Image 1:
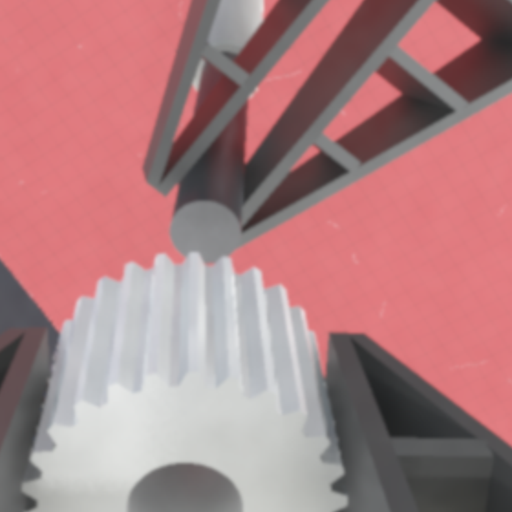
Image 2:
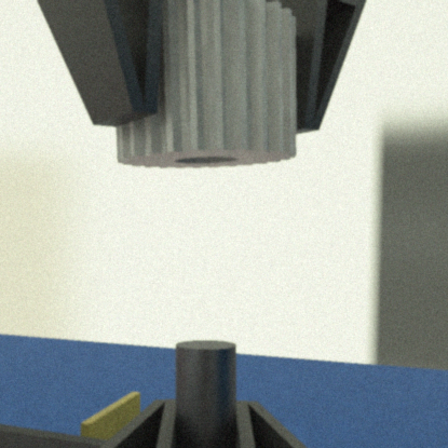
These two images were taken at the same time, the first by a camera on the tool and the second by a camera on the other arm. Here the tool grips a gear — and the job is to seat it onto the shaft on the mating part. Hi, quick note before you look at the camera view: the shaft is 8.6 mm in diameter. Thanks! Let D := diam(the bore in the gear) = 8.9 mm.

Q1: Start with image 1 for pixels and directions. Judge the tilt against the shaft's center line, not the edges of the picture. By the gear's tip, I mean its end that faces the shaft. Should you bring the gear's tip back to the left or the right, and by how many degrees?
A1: The right, 4°

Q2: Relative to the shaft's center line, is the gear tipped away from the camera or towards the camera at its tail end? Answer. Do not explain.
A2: towards

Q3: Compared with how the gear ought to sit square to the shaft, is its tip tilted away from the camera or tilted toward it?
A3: Away from the camera
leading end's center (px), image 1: (187, 369)
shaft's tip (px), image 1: (205, 232)
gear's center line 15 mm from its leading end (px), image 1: (185, 483)
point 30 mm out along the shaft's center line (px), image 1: (183, 399)
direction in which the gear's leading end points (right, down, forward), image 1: [0.00, -0.34, 0.94]
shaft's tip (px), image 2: (205, 344)
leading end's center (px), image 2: (206, 160)
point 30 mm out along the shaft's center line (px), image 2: (206, 130)
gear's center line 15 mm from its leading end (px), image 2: (203, 49)
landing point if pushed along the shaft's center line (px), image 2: (206, 344)
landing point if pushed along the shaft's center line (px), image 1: (205, 232)

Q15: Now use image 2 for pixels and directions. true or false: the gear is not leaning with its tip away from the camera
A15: false

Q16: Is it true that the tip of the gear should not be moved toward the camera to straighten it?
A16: No
